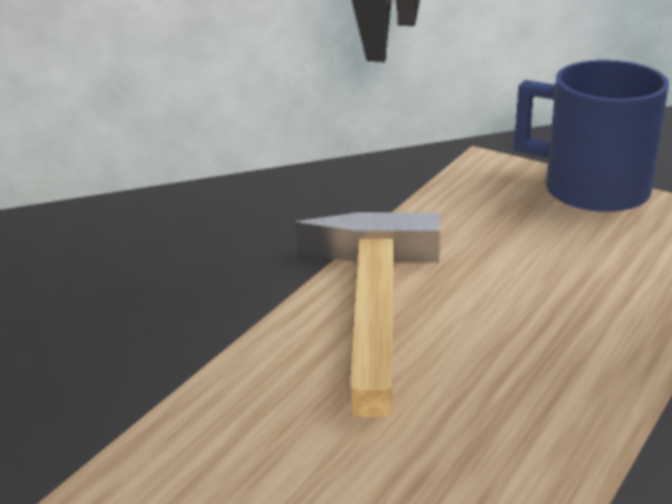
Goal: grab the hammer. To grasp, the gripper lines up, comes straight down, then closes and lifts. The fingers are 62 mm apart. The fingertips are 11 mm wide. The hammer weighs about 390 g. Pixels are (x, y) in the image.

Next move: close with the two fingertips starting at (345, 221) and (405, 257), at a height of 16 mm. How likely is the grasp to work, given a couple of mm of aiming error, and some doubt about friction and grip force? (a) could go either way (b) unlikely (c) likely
c
